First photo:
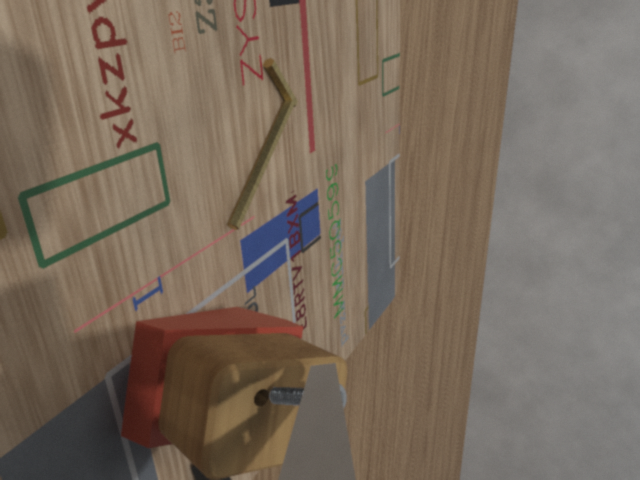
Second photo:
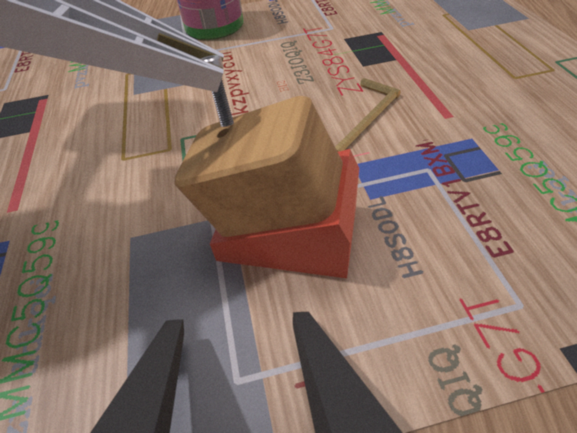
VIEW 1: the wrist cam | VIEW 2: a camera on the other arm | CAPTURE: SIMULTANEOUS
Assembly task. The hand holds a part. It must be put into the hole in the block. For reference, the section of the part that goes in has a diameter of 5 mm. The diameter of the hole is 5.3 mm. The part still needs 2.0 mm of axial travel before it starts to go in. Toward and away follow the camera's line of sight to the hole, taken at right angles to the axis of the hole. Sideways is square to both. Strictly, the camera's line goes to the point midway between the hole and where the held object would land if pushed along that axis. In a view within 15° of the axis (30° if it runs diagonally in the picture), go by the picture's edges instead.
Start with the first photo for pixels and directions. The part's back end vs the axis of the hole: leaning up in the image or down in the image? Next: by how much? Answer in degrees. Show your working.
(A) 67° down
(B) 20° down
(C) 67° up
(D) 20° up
Tip at [274, 395]
10 mm back along its center line: [301, 396]
If it were straight, that would be at [295, 408]
The difference has a component of 12.9 px up in the image
At about 3.73 px/mm, that's 12.9 / 3.73 = 3.5 mm
Its back end leans asin(3.5 / 10) = 20° that way, so its tip points down in the image
Answer: D
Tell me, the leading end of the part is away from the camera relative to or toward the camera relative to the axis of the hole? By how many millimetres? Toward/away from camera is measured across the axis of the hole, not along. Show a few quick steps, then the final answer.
The first photo: tip at [274, 395], hole at [261, 397]
The second photo: tip at [227, 124], hole at [222, 133]
Let g be the gap along the axis, d the offset away from the first photo's camera, and s the offset downward in the first photo
s ≈ -2.5 mm
In the first photo it looks 2.9 mm out along the axis: 0.65 g + 0.76 d + 0.01 s = 2.9
In the second photo it looks 1.4 mm out along the axis: 0.91 g - 0.39 d - 0.16 s = 1.4
Solving: g = 2.0 mm, d = 2.1 mm
Answer: Away, 2.1 mm
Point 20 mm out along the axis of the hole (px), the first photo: [303, 424]
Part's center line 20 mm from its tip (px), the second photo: [211, 67]
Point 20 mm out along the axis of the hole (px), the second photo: [189, 87]
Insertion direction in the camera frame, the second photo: [0.45, 0.63, 0.64]
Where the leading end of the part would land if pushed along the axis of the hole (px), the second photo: [230, 128]
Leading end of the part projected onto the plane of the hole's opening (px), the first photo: [270, 393]
